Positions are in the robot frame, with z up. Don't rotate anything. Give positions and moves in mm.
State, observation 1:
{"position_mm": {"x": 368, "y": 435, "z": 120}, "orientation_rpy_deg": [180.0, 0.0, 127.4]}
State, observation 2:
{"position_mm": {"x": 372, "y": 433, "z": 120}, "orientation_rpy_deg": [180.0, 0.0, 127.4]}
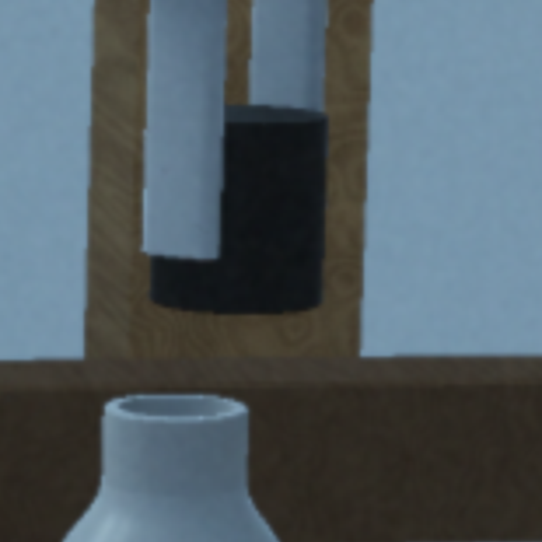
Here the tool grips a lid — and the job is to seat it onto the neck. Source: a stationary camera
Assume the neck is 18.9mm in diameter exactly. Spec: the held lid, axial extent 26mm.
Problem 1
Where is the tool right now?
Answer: {"x": 372, "y": 433, "z": 120}
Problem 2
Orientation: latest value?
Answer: [180.0, 0.0, 127.4]
